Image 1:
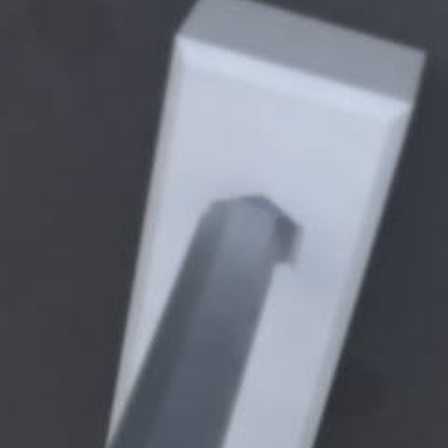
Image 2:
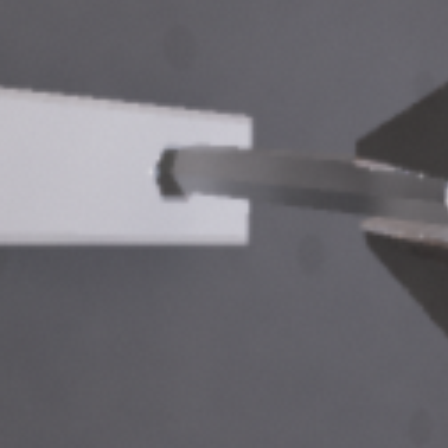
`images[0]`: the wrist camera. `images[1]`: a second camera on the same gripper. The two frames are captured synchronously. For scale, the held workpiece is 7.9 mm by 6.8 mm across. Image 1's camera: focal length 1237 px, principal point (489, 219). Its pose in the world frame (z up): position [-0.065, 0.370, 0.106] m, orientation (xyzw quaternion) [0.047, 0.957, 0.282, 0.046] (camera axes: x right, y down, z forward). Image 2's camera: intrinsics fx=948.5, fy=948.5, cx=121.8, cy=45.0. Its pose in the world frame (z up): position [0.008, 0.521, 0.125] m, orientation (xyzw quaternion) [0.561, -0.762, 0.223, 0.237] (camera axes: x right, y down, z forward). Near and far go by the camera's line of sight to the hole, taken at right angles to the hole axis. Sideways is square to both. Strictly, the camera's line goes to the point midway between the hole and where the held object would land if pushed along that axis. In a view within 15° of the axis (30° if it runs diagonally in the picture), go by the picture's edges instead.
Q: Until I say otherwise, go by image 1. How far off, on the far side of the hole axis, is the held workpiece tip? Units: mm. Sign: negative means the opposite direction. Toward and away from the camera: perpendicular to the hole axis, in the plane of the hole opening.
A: -1

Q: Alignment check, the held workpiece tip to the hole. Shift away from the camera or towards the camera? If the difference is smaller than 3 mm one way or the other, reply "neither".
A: neither

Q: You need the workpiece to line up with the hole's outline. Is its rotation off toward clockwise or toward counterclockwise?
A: It's off toward counterclockwise.

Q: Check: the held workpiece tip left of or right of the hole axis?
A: Left

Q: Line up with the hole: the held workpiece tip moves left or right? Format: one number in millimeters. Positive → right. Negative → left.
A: 1

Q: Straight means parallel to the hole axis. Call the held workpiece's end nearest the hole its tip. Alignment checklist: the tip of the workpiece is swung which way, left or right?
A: left

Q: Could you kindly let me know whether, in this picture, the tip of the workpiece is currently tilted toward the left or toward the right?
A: The tip is tilted toward the left.
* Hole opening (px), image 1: (252, 238)
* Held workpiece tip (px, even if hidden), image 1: (241, 230)
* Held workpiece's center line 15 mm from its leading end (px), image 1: (206, 334)
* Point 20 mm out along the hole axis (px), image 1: (196, 378)
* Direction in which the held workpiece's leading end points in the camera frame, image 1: [0.03, -0.56, 0.83]
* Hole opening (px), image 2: (176, 173)
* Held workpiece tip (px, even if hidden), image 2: (188, 167)
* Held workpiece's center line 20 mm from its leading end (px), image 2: (282, 176)
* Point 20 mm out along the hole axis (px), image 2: (270, 178)
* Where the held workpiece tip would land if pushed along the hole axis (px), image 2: (183, 167)
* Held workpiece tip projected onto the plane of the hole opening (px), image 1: (244, 223)
